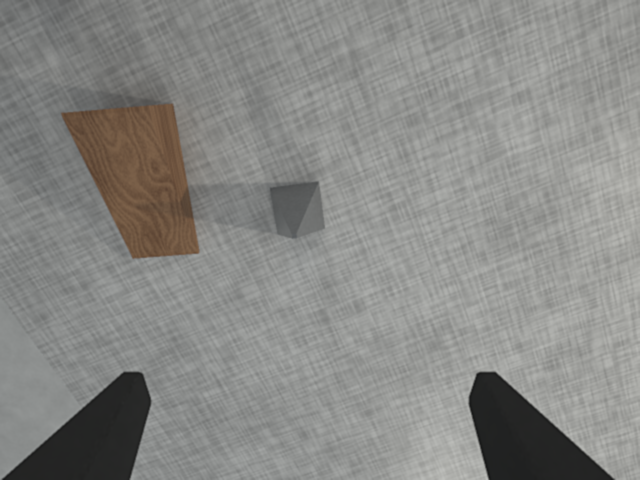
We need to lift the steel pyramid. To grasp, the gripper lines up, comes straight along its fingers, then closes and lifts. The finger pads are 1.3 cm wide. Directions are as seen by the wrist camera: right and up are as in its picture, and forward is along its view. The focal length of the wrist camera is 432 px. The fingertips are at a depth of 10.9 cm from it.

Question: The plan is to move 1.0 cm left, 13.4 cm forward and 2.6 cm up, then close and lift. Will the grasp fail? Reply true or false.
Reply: true

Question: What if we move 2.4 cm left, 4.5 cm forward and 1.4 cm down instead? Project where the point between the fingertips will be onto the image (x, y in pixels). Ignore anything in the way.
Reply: (245, 383)
